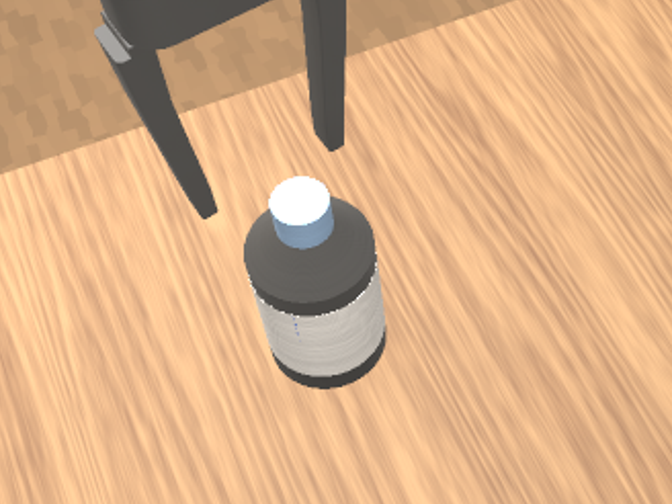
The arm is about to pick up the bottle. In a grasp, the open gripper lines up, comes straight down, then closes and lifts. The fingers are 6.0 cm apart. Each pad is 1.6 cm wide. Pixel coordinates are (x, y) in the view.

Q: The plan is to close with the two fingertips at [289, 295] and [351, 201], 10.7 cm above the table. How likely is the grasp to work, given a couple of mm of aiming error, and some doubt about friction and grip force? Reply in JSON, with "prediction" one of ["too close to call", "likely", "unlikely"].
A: {"prediction": "too close to call"}
